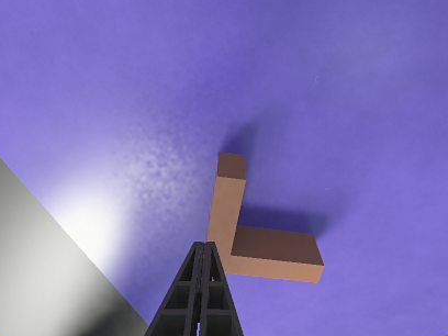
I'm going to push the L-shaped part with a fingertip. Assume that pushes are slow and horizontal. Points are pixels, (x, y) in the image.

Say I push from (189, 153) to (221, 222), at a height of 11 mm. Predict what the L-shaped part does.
It slides along with almost no turn.
